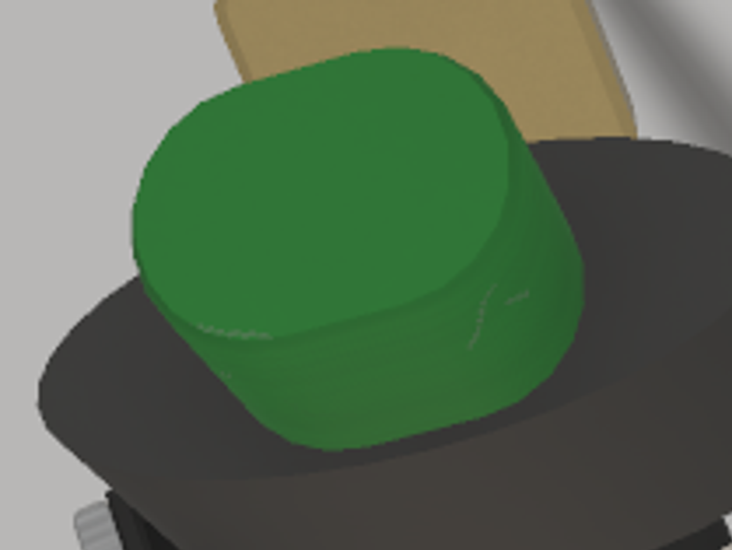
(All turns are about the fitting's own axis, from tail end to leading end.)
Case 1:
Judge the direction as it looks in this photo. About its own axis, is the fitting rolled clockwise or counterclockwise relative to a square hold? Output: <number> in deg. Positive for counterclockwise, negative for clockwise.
-8

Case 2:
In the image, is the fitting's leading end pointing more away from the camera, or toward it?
toward

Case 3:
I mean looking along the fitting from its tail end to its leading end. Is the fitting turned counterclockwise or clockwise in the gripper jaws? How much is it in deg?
counterclockwise, 8°

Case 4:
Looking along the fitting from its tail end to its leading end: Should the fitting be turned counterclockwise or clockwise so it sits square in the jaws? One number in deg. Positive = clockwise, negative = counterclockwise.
8
